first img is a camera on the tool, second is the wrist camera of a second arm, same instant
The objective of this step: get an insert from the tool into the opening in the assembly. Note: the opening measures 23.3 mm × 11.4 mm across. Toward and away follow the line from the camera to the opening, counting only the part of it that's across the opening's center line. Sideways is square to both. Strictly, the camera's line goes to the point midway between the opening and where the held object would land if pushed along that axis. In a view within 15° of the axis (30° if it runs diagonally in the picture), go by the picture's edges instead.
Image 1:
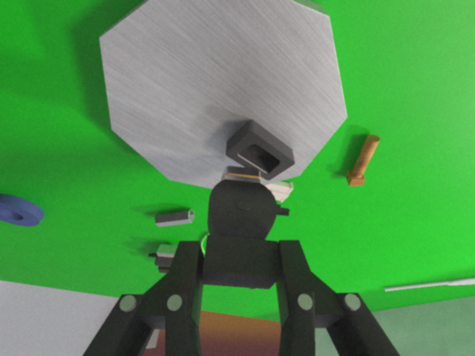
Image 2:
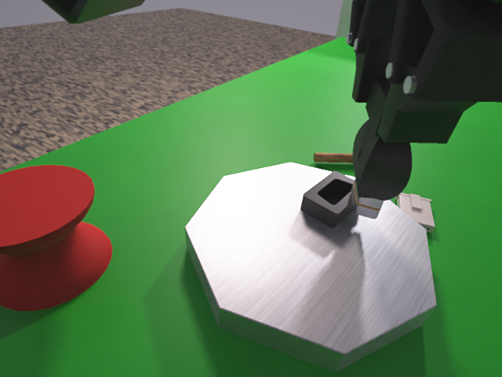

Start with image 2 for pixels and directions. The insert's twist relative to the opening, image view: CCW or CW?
CCW
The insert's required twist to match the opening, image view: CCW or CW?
CW
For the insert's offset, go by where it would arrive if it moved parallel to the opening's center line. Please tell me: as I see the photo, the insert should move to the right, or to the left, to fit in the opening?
To the left
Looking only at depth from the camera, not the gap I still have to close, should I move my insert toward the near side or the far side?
Toward the far side.
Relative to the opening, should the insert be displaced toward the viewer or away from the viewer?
Away from the viewer
